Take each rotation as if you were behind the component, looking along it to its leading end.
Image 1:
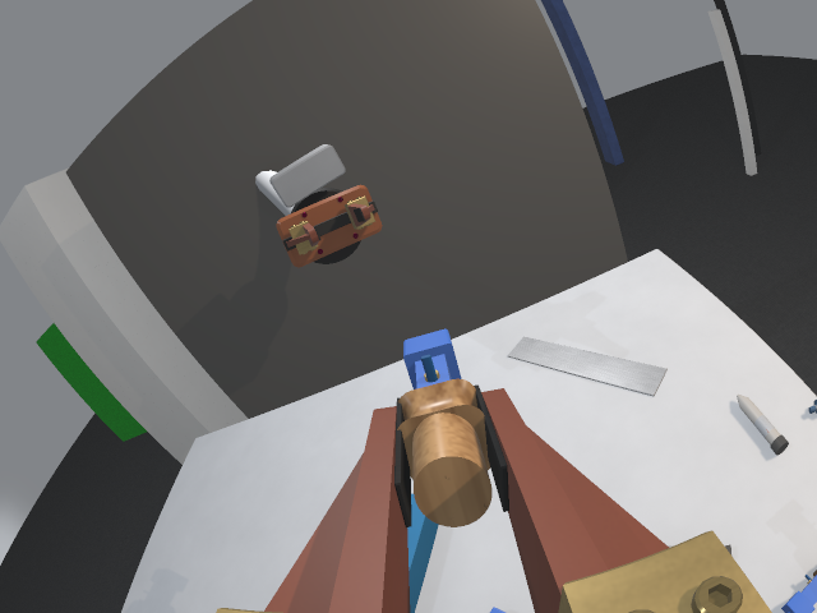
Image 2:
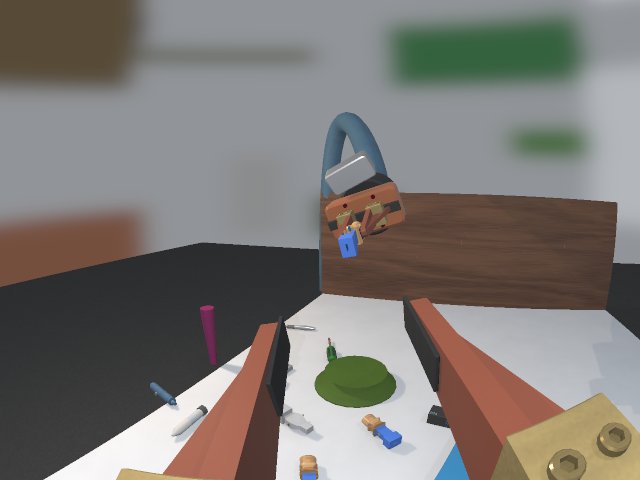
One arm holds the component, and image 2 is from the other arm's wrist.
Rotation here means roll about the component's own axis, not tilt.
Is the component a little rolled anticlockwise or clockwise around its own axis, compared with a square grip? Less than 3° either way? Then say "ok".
Anticlockwise
